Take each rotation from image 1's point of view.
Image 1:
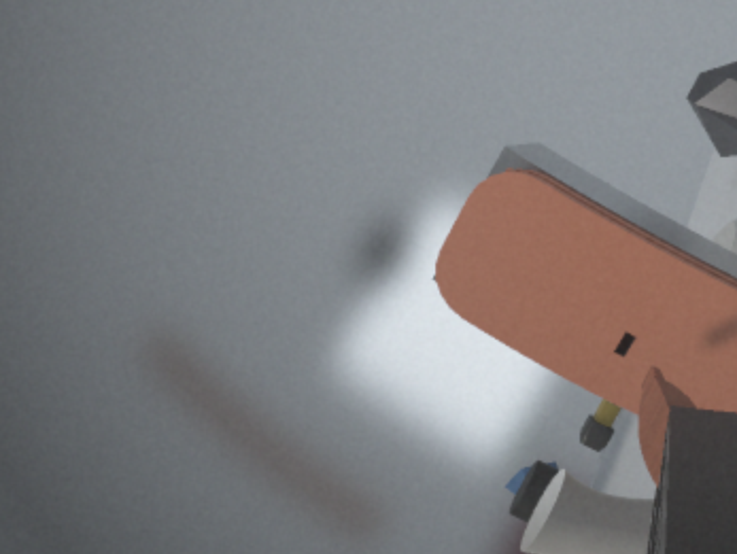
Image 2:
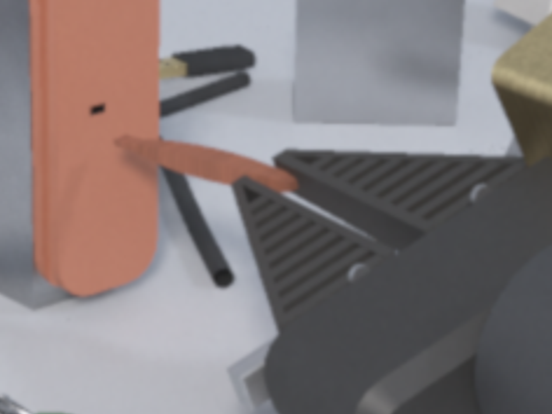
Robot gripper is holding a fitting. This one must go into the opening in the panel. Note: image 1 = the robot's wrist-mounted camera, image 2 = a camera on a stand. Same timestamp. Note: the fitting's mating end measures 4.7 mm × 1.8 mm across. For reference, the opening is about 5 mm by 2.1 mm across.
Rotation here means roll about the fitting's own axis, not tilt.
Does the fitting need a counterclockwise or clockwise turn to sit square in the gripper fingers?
Counterclockwise
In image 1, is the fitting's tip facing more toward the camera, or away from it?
Away
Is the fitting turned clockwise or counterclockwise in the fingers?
Clockwise
